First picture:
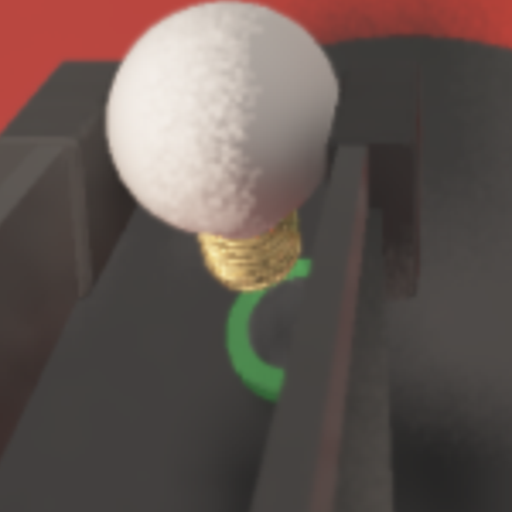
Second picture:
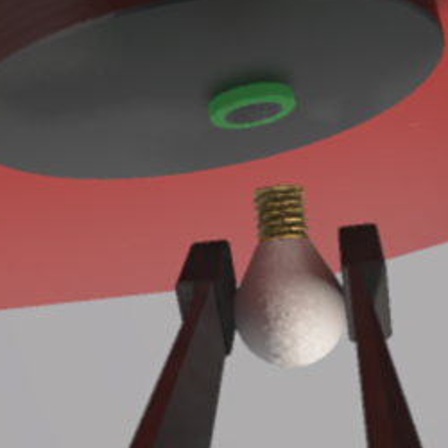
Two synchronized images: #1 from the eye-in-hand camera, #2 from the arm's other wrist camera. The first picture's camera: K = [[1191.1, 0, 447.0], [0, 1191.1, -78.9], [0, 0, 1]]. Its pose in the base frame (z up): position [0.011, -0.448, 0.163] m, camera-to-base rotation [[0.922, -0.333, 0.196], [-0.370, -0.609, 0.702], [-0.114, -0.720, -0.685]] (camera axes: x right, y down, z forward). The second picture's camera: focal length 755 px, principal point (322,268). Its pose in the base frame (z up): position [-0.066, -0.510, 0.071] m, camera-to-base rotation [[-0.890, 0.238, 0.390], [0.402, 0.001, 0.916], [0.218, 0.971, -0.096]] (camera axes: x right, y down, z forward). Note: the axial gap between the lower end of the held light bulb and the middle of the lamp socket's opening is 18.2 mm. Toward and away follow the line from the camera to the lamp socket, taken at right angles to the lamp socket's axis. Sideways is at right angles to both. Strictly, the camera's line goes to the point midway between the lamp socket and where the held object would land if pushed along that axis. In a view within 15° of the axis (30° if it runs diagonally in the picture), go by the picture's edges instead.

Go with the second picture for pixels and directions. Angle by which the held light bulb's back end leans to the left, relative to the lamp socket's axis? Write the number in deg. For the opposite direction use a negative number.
+7
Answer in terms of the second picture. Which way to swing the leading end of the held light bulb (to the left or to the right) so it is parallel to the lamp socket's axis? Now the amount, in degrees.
7 deg left
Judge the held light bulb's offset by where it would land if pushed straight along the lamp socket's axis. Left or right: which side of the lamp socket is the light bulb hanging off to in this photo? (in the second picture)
right
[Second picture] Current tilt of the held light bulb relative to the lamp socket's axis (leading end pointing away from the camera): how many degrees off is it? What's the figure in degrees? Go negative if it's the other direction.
-1
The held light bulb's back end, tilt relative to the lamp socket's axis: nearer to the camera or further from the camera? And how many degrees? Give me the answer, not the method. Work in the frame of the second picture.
1 deg further
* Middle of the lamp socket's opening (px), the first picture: (296,321)
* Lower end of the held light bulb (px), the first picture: (253,250)
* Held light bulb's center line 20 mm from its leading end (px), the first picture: (234,154)
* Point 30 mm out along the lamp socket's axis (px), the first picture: (245,196)
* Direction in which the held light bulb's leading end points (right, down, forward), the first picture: [0.00, 0.73, 0.68]
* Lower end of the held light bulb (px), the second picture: (278,189)
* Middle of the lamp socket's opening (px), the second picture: (253,113)
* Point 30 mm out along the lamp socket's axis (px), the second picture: (281,242)
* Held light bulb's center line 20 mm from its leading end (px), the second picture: (287,278)
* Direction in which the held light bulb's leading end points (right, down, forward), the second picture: [-0.11, -0.99, 0.08]
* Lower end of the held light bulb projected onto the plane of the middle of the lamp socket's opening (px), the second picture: (260,111)
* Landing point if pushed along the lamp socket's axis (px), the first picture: (284,322)
